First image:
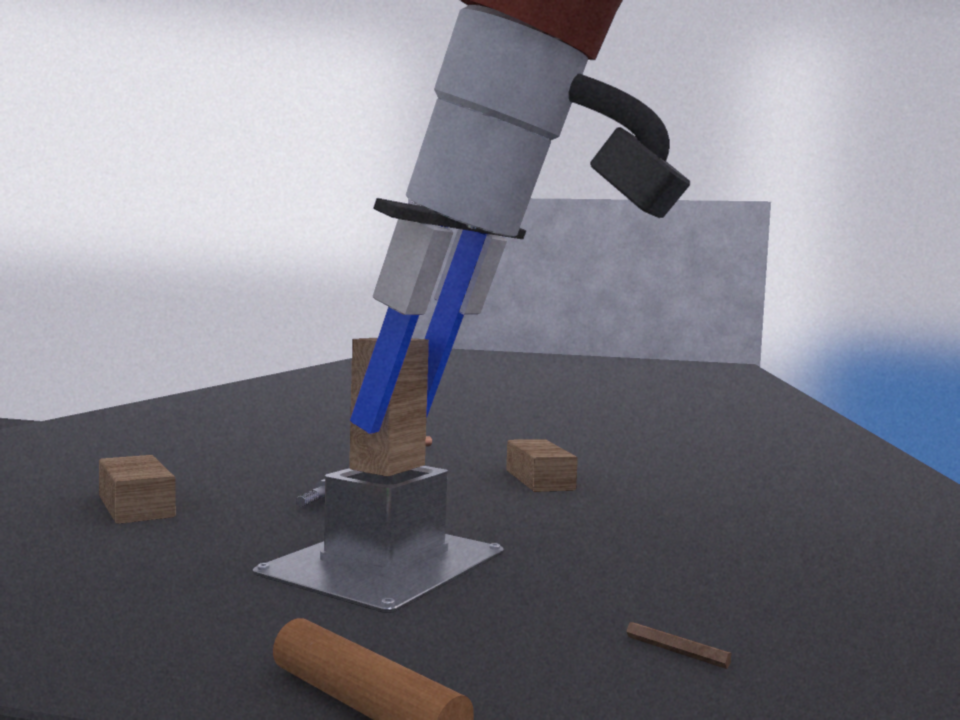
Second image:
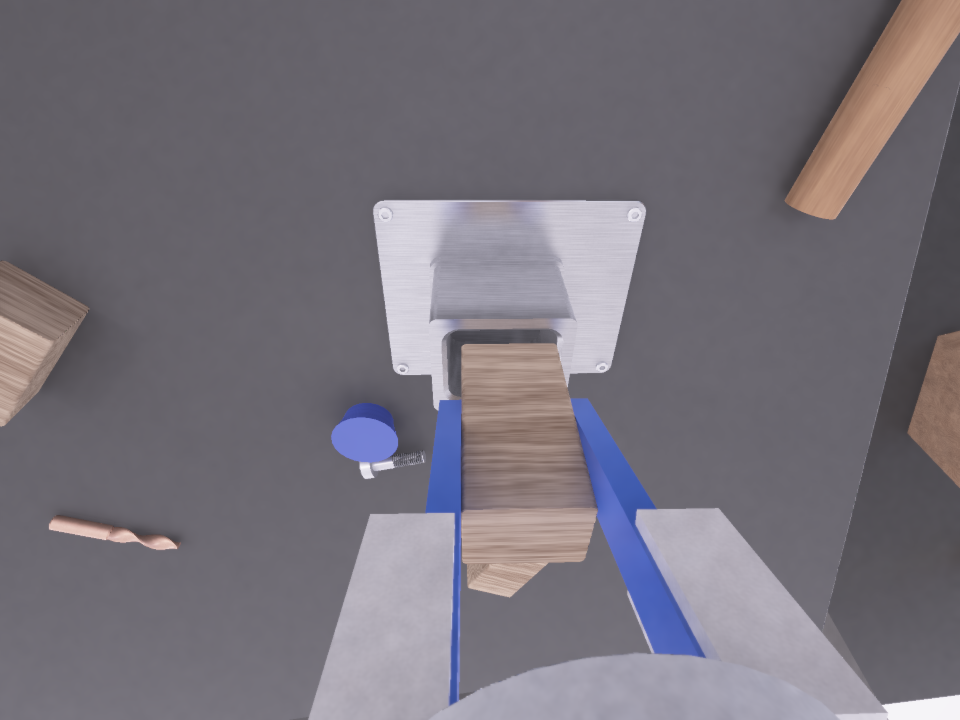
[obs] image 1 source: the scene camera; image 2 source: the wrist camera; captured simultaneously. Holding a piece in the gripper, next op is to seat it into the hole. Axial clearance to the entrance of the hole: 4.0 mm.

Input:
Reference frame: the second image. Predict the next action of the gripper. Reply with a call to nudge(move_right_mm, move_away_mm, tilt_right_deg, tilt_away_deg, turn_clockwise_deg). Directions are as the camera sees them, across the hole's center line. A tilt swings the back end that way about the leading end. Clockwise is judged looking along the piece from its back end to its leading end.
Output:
nudge(-2.4, 1.2, 0, 0, 0)

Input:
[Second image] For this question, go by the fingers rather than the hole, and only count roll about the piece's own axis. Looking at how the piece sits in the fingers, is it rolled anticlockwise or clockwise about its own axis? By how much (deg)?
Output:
0 deg
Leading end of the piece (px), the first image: [387, 467]
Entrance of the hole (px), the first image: [387, 472]
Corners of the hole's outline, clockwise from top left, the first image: [339, 475], [386, 462], [434, 470], [389, 484]
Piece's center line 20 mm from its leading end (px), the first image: [388, 432]
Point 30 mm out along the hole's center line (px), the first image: [389, 421]
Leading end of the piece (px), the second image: [507, 371]
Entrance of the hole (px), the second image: [501, 368]
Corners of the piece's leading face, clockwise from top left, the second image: [461, 343], [557, 342], [550, 396], [462, 397]
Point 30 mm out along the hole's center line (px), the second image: [506, 421]
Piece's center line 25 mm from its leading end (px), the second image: [512, 416]
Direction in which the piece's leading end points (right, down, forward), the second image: [-0.03, -0.62, 0.78]
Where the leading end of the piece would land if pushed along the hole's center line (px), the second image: [507, 365]
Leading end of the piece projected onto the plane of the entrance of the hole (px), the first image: [387, 473]

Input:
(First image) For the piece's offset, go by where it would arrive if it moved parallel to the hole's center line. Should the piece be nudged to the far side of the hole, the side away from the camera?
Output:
Yes

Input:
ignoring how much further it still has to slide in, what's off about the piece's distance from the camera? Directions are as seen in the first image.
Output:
it's too close
